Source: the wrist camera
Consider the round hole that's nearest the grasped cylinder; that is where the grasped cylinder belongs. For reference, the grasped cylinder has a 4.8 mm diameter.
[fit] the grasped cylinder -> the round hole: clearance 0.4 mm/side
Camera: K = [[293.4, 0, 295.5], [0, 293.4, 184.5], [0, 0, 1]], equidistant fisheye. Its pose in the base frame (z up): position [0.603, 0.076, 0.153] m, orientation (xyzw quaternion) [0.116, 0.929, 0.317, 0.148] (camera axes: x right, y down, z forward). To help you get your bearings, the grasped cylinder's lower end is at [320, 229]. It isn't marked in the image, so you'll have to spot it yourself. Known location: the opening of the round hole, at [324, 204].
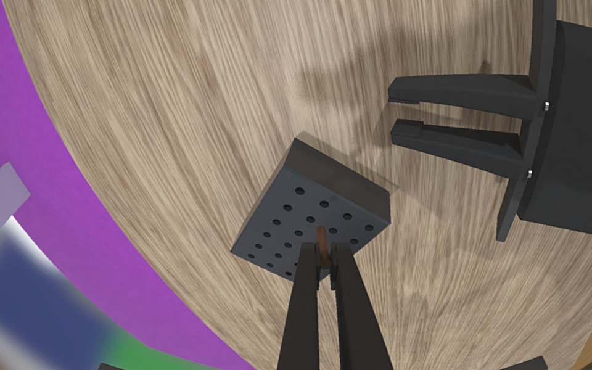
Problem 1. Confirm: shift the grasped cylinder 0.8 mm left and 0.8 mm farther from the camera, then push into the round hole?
No. Swing the grasped cylinder's tail end 7 degrees left and 27 degrees farther from the camera, pivoting on its leading end. Then make that move, and push it straight in.
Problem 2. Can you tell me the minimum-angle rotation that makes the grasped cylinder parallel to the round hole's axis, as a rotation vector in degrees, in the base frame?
[-22, 17, 0]
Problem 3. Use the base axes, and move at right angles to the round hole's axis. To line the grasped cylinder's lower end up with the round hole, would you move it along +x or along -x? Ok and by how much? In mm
1.0 mm +x
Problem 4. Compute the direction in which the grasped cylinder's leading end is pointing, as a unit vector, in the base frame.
[0.28, 0.38, -0.88]
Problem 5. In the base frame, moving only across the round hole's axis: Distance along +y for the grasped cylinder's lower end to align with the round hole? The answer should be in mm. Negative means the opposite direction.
0.4
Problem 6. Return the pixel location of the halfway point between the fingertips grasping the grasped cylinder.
[324, 254]
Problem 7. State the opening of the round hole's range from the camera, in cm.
16.8 cm
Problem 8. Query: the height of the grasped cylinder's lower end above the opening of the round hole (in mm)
20.4
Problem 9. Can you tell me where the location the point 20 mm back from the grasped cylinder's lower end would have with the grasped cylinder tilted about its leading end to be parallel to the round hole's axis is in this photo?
[314, 260]
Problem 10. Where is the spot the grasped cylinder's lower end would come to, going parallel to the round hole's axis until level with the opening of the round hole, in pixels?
[325, 203]
